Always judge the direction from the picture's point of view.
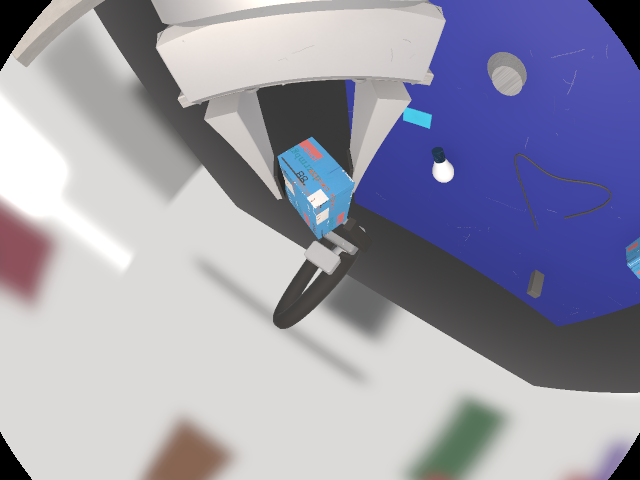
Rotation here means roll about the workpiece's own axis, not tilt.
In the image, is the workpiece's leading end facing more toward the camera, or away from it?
away
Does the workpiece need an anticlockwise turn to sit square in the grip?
no
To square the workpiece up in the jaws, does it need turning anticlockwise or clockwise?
clockwise
